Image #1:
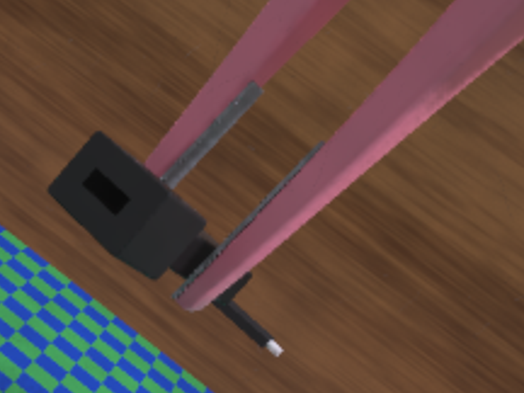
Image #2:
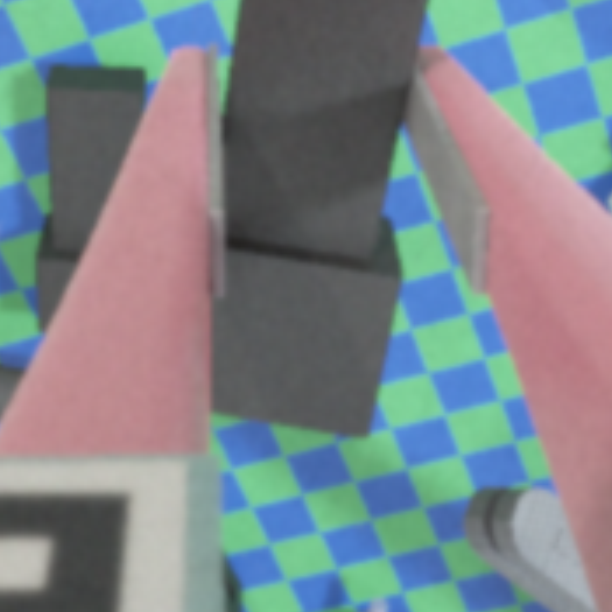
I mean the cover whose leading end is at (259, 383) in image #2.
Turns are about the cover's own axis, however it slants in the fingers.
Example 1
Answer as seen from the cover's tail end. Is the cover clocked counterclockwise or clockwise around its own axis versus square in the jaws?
clockwise

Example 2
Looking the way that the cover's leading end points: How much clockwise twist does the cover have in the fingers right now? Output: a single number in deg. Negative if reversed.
3
